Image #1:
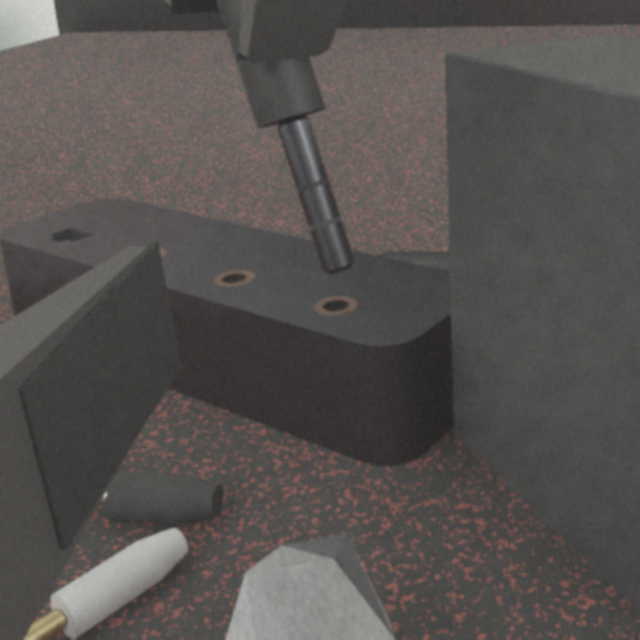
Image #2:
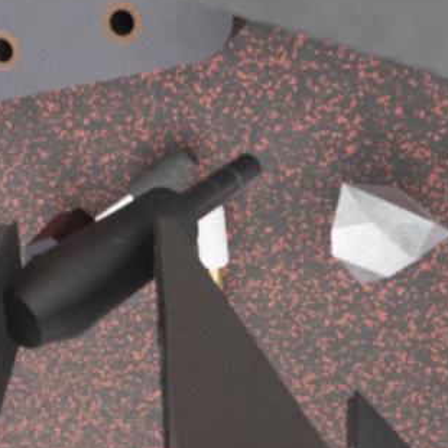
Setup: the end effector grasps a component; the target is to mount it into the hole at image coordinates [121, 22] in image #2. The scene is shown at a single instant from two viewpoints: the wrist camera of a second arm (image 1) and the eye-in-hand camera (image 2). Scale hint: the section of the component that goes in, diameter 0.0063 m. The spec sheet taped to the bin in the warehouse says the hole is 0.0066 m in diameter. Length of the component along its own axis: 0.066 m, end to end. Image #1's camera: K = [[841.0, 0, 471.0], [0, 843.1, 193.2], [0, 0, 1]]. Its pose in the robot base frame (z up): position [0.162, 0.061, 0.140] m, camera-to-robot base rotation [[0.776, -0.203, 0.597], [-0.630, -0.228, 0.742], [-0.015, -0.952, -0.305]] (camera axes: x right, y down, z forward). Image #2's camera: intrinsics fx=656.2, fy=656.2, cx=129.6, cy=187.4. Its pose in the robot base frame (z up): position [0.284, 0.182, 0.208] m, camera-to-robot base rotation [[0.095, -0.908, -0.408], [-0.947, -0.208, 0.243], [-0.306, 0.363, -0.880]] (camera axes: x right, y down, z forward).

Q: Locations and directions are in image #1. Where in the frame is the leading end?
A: [340, 270]
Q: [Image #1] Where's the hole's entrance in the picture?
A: [335, 305]
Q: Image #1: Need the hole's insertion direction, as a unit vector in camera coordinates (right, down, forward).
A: [0.01, 0.95, 0.30]
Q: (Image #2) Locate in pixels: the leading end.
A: [250, 166]
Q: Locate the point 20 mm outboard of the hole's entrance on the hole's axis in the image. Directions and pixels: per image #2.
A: [93, 35]
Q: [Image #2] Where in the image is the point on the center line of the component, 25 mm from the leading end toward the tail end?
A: [183, 211]
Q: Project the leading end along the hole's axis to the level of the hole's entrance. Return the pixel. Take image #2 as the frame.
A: [266, 128]
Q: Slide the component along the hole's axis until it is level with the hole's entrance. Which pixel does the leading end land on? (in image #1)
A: [348, 398]
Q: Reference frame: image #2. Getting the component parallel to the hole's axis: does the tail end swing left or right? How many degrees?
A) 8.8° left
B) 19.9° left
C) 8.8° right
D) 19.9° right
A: D
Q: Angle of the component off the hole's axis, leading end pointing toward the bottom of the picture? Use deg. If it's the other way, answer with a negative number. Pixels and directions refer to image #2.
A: -2.8
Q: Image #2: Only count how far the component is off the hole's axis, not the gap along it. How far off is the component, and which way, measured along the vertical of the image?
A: 23.9 mm toward the bottom
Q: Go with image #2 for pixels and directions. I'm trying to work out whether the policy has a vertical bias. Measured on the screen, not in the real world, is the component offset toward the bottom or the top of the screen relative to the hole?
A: Bottom
